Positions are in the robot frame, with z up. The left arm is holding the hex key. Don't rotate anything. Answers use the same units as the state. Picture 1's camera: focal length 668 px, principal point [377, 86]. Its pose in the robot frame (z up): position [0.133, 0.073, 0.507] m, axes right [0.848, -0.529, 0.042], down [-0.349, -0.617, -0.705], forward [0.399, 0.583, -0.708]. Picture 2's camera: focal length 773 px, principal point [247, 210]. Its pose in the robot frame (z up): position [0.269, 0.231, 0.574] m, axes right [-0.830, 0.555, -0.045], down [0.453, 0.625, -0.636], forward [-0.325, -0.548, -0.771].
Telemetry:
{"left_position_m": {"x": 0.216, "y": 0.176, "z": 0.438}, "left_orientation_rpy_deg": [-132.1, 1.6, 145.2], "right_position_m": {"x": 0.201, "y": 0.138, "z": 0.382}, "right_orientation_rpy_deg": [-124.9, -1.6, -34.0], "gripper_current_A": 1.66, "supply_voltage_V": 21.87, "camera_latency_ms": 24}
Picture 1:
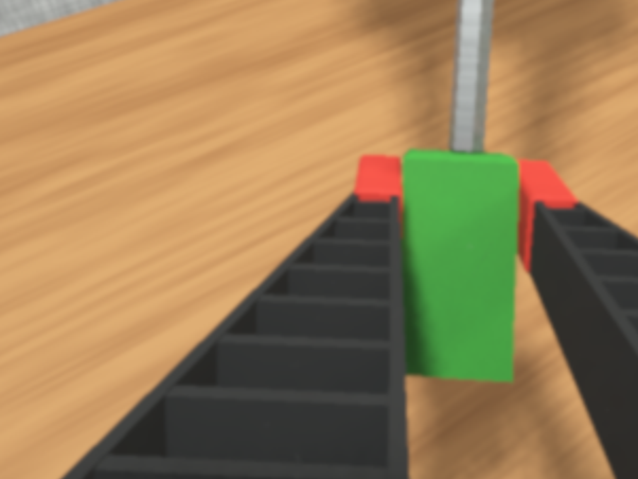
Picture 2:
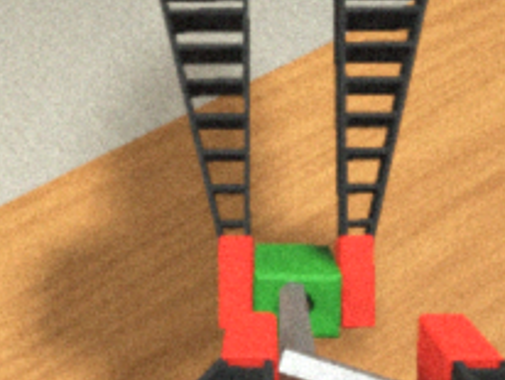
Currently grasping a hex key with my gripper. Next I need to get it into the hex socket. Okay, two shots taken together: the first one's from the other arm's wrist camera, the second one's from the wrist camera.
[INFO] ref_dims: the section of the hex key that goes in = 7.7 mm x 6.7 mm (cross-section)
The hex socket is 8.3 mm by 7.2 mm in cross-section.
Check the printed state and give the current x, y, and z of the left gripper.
{"x": 0.216, "y": 0.176, "z": 0.438}
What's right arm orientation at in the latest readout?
[-124.9, -1.6, -34.0]
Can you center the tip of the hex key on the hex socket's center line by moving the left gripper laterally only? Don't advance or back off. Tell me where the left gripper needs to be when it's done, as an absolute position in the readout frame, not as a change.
{"x": 0.216, "y": 0.179, "z": 0.436}
